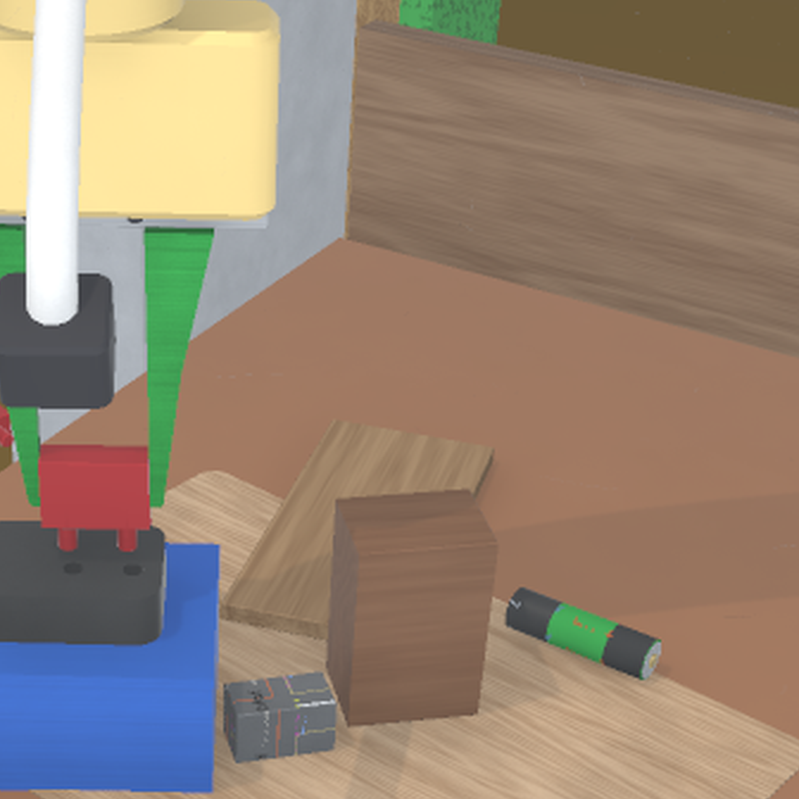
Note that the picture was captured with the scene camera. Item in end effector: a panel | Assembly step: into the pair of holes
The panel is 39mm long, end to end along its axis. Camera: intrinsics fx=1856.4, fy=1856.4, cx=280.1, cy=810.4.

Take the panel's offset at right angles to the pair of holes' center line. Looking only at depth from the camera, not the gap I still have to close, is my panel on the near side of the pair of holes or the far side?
It's on the far side.
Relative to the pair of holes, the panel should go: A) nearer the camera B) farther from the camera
A
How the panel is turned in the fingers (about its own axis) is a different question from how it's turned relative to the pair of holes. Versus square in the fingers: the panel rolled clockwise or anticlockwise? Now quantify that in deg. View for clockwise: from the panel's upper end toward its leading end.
0°
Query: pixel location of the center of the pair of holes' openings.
(102, 569)
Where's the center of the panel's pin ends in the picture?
(97, 547)
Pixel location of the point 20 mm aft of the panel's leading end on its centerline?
(96, 500)
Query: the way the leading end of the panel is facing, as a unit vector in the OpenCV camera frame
[-0.03, 0.77, 0.64]
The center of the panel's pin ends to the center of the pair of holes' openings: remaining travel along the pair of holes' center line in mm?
3 mm
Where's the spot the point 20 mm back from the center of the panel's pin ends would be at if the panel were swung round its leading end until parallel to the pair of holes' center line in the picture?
(96, 500)
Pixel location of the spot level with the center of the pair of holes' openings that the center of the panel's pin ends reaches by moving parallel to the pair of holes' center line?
(98, 554)
